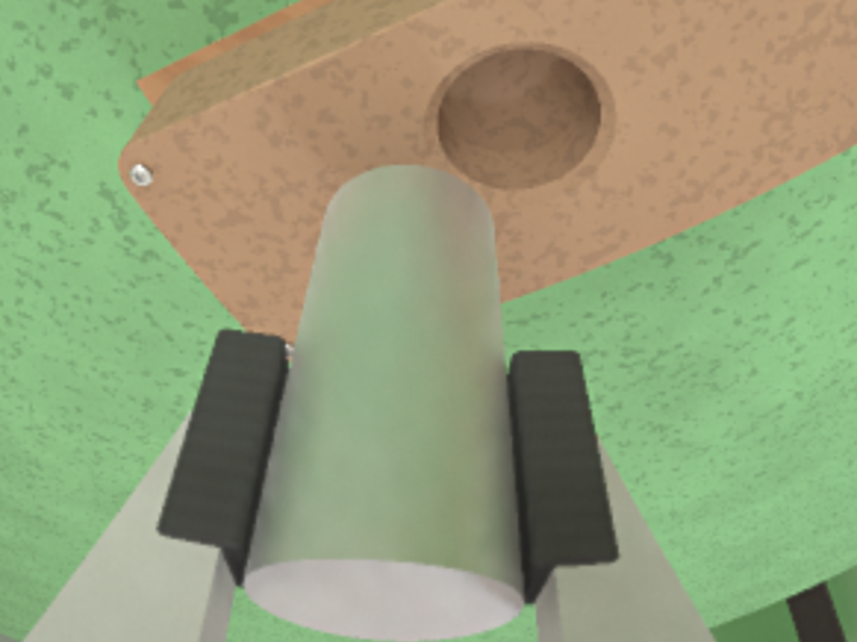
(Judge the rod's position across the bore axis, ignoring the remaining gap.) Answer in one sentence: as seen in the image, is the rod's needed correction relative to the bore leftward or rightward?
Its needed correction is rightward.
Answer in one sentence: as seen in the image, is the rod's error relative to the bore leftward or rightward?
Its error is leftward.
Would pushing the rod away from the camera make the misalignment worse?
Yes
